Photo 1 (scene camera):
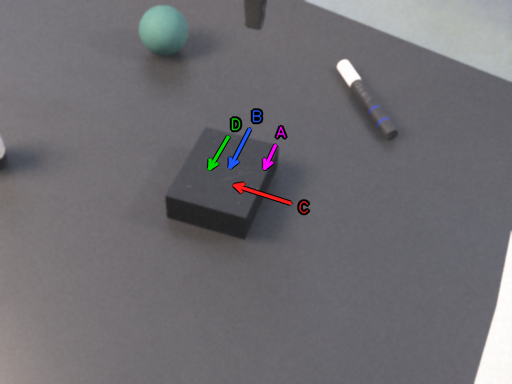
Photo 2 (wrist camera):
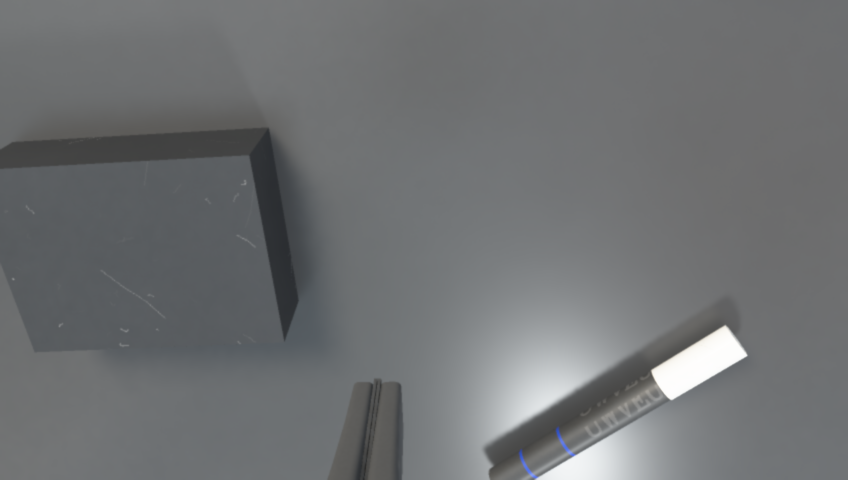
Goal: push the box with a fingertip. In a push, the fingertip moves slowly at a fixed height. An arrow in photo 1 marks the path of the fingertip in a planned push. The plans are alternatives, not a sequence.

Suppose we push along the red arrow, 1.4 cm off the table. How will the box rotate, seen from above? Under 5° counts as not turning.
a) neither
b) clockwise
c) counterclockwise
a

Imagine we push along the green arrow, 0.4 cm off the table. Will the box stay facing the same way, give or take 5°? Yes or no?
No
